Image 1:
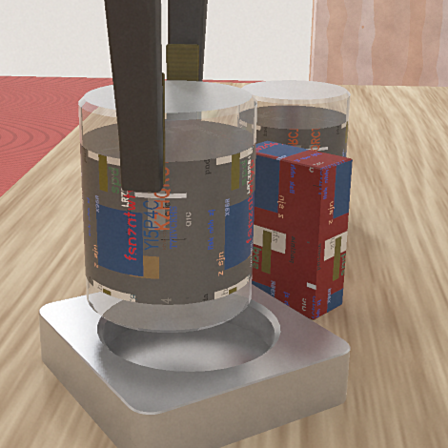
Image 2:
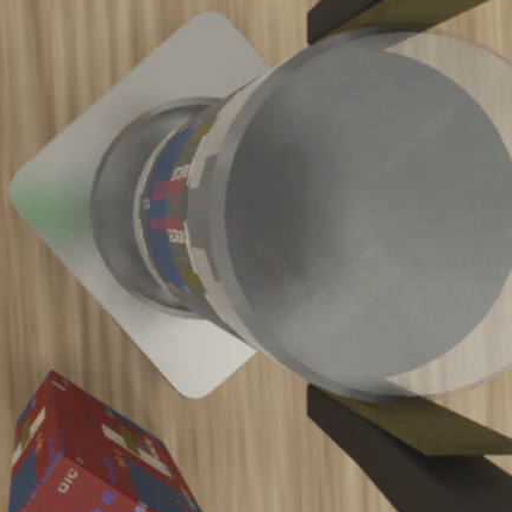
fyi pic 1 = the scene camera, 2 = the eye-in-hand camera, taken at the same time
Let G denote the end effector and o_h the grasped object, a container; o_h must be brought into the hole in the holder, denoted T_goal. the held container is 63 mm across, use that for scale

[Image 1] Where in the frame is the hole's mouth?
(188, 325)
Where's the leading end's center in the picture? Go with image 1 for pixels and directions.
(168, 297)
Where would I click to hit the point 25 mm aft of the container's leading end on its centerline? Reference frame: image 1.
(168, 236)
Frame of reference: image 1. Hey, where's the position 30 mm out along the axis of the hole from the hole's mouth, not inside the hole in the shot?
(188, 252)
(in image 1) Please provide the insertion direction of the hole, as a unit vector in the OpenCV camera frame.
[0.01, 0.94, 0.33]
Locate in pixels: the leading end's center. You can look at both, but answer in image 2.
(238, 214)
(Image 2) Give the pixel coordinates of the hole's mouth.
(201, 208)
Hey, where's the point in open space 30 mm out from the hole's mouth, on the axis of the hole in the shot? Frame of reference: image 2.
(234, 207)
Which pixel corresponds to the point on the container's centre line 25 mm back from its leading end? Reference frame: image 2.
(272, 214)
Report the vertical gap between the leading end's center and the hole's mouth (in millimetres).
10.3 mm
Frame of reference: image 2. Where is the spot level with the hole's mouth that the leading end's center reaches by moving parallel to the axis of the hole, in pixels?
(226, 214)
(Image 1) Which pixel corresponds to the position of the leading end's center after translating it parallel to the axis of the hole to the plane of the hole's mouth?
(169, 321)
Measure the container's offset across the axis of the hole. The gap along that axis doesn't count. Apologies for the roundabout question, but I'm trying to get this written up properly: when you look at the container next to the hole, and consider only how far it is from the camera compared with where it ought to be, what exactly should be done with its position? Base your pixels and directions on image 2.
Move it closer to the camera
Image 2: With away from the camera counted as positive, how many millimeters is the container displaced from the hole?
7.9 mm
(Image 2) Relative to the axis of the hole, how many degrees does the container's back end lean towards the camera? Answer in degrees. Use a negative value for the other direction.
0
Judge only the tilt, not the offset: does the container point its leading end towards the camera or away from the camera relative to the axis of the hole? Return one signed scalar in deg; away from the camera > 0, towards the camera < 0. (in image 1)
0
